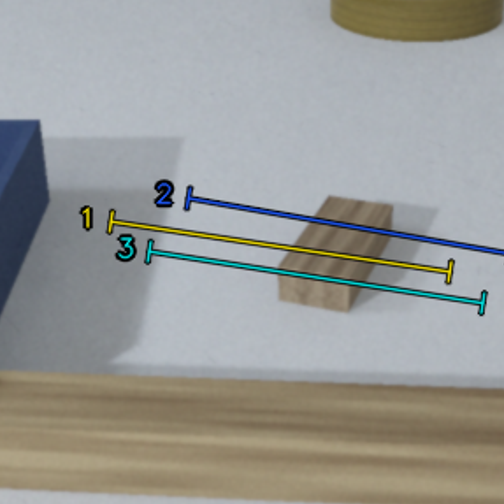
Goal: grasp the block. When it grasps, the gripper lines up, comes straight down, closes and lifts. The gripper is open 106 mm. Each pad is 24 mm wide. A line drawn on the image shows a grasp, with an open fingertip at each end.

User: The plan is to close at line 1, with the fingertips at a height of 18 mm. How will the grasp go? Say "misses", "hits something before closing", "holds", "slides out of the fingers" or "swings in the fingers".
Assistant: misses
